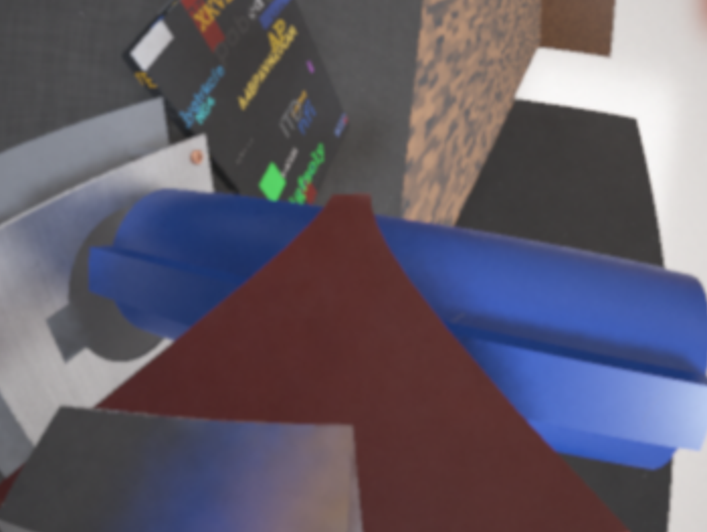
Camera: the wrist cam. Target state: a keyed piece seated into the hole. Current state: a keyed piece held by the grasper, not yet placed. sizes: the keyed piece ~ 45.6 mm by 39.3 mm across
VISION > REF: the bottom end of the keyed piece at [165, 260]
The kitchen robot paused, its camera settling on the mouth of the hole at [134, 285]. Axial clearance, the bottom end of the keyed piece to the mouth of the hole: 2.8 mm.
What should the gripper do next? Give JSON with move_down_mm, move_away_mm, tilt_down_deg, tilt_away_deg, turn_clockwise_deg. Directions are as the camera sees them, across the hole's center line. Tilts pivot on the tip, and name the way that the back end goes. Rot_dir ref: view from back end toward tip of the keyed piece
{"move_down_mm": 8.9, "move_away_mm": -6.1, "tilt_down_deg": 1, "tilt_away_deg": -3, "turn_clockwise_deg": -23}
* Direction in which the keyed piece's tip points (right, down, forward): [-0.94, -0.19, 0.29]
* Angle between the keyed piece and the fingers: 69.1 degrees
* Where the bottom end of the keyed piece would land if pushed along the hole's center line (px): [158, 258]
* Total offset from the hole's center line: 10.8 mm
